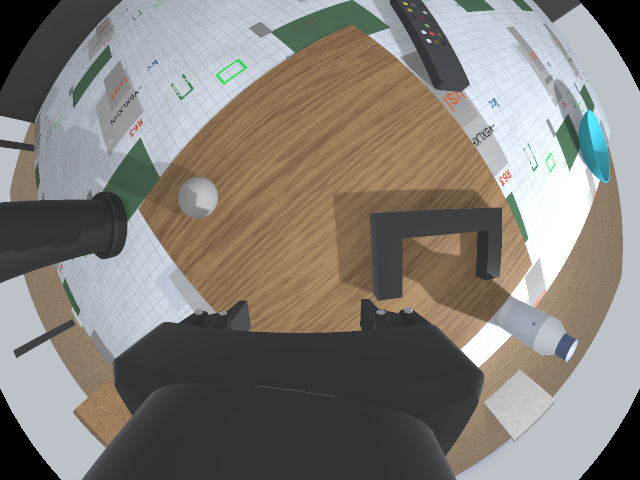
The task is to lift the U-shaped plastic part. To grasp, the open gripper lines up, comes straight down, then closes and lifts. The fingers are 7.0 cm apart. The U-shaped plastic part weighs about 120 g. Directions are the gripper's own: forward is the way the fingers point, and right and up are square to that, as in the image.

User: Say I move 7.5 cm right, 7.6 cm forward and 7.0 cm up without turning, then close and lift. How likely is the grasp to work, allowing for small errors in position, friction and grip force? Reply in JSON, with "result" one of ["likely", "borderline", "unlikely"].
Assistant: {"result": "unlikely"}
